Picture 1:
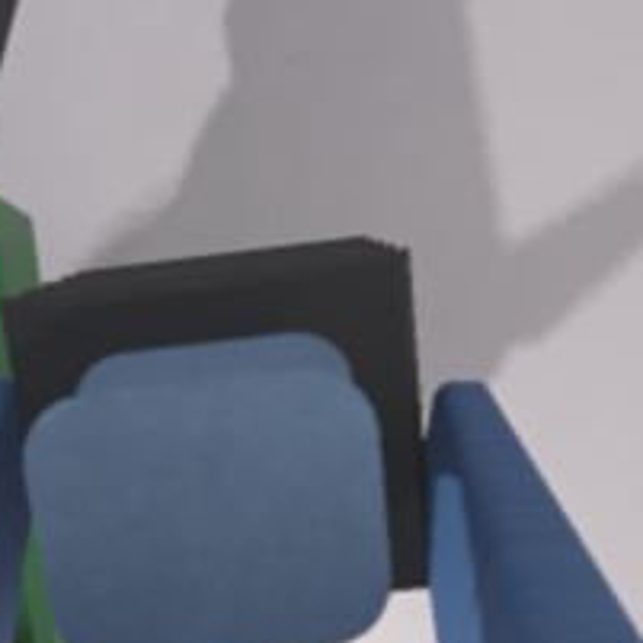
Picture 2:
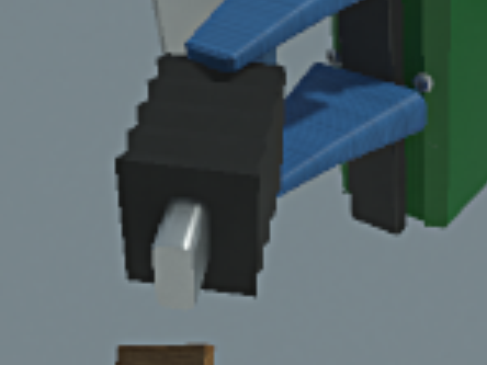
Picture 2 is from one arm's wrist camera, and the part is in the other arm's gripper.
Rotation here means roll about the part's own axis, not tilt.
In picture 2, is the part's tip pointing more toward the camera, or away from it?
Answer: Toward
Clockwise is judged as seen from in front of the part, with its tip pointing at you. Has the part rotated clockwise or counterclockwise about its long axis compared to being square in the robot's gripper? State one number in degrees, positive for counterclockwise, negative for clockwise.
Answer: -7.7
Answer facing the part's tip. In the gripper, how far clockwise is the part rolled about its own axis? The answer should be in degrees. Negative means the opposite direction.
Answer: +7.7
